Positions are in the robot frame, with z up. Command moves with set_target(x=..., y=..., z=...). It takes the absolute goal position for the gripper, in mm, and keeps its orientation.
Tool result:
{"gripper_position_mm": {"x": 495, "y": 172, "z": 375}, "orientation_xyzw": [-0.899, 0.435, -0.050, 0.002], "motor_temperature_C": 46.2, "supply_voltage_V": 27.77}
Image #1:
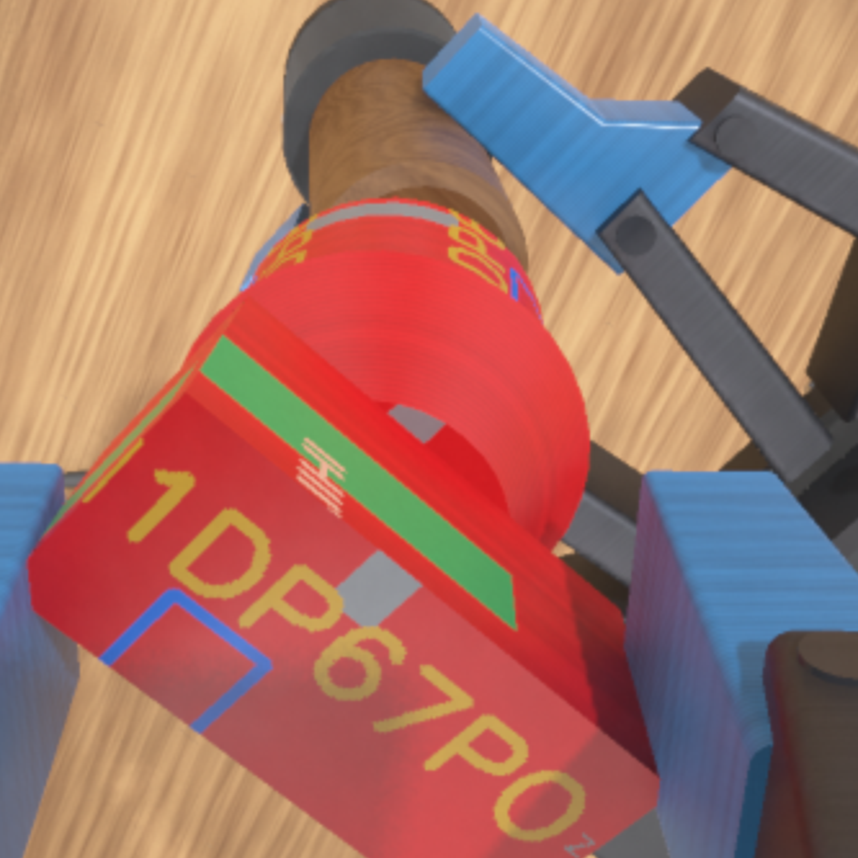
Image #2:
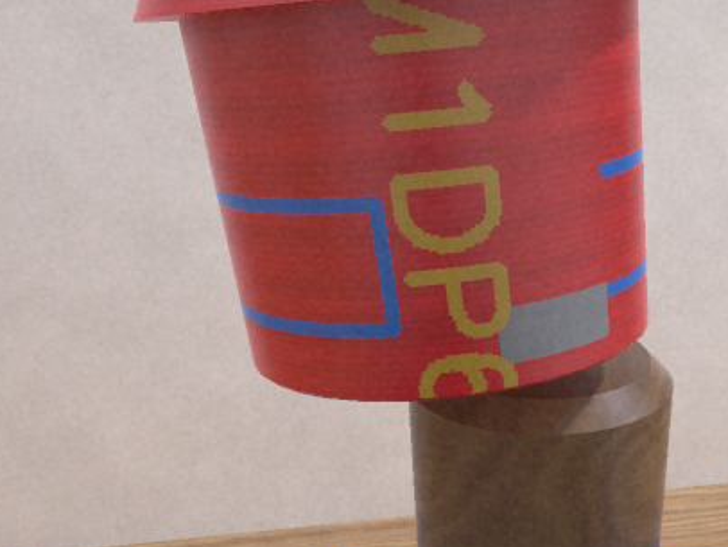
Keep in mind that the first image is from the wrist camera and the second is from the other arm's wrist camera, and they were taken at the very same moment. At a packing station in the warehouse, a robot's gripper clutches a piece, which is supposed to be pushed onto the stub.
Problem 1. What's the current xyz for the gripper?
{"x": 495, "y": 172, "z": 375}

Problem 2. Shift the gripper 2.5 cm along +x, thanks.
set_target(x=520, y=172, z=375)
